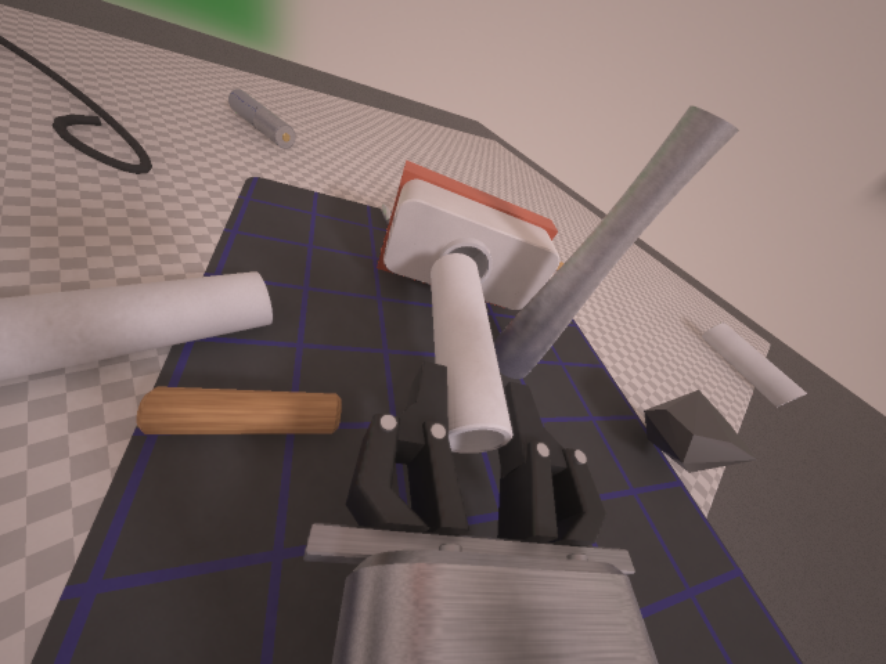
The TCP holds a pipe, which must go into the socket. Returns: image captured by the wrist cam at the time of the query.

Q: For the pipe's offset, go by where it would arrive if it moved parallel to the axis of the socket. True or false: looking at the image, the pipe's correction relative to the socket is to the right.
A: True
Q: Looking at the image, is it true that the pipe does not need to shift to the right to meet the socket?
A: No
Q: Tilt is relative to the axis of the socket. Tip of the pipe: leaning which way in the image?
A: Left
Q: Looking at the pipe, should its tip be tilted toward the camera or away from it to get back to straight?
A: away
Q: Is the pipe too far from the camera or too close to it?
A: Too close to the camera, by 5.0 mm.
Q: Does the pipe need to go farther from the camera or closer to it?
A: Farther from the camera, by 5.0 mm.
